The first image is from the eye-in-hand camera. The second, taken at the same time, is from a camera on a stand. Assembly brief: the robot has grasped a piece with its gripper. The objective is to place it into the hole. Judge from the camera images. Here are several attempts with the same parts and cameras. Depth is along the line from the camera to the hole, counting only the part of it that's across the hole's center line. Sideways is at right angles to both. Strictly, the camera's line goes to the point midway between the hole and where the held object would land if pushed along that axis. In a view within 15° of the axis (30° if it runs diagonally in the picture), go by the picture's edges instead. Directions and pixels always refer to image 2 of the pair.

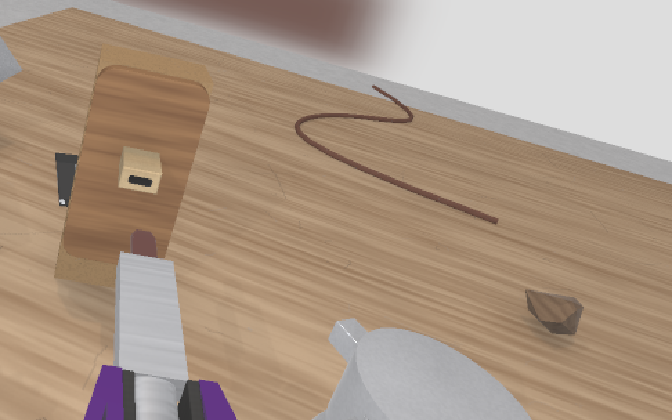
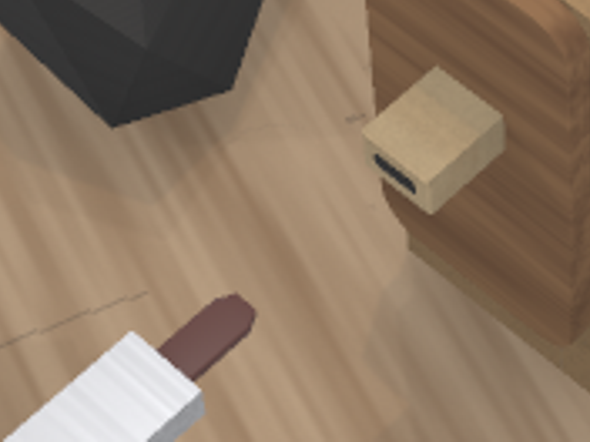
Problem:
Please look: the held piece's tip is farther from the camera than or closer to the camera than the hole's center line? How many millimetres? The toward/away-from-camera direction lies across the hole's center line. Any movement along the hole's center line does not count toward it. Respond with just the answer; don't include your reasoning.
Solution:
0 mm
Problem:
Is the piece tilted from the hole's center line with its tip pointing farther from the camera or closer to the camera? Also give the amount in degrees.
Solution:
0°
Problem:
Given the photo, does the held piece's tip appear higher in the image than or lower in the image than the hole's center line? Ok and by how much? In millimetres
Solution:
0 mm
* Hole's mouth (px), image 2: (394, 173)

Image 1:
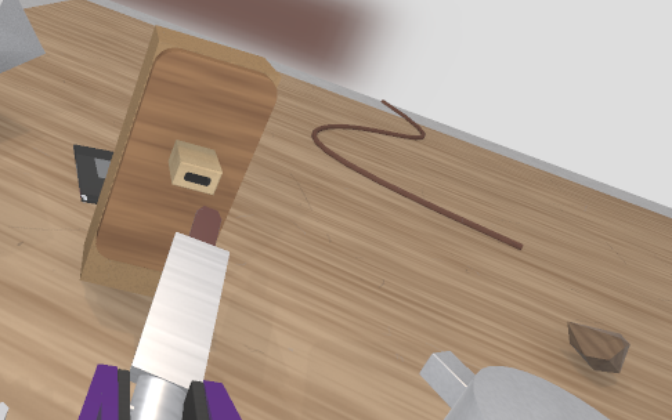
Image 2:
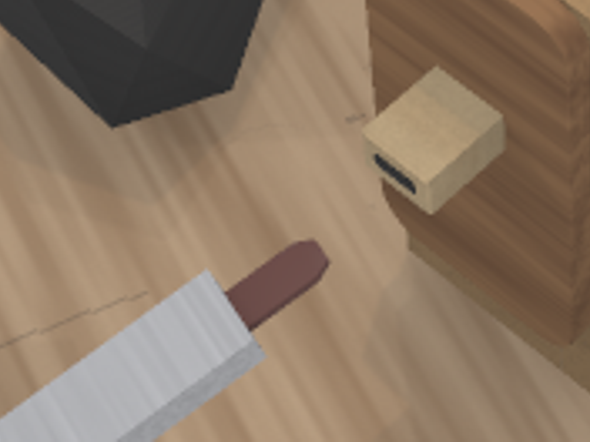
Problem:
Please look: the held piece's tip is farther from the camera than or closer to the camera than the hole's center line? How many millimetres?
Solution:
Closer, 1 mm
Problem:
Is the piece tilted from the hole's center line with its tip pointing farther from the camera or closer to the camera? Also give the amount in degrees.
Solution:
Closer, 21°
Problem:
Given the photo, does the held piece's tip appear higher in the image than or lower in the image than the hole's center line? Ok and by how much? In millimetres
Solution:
Lower, 1 mm
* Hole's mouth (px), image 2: (394, 173)

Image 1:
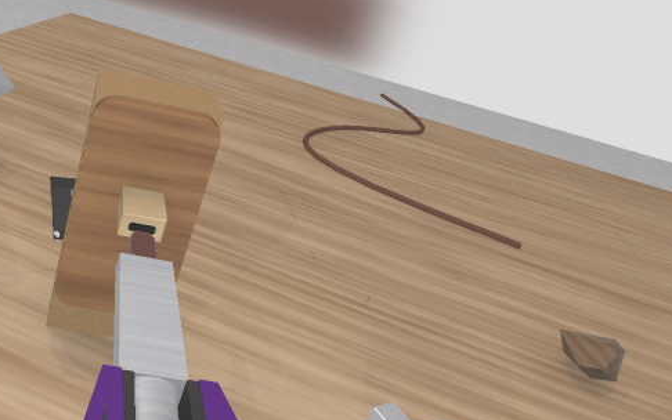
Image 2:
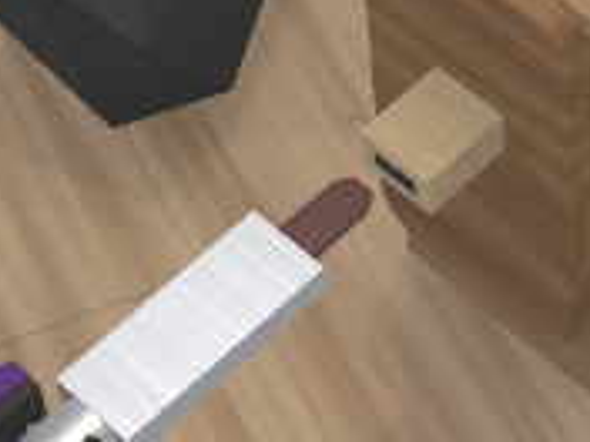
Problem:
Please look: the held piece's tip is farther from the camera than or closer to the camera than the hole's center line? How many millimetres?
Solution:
Closer, 1 mm
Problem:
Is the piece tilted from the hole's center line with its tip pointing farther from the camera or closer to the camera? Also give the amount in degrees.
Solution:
0°
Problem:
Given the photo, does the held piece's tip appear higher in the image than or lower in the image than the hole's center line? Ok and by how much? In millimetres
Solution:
Higher, 1 mm
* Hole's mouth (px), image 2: (394, 173)

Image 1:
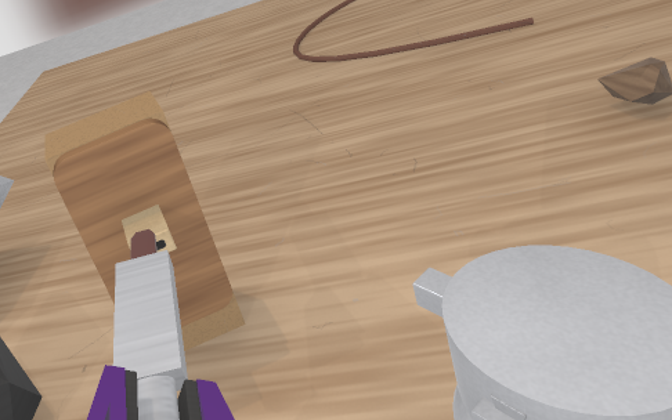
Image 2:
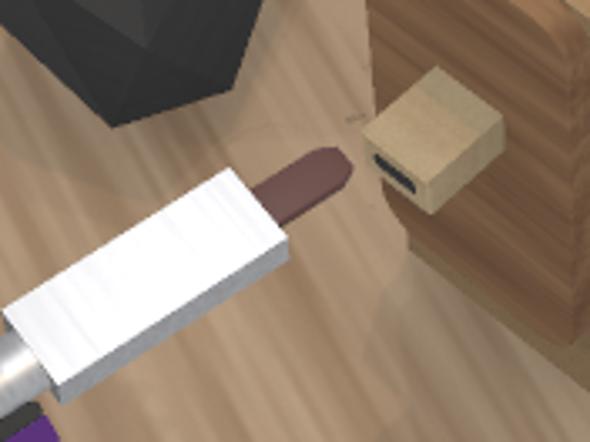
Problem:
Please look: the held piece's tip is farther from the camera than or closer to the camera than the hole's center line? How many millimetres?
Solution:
Closer, 9 mm
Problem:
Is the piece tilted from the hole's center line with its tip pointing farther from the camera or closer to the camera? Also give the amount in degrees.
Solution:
Closer, 5°
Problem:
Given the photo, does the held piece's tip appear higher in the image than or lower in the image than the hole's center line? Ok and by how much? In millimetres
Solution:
Higher, 6 mm
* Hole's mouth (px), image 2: (394, 173)
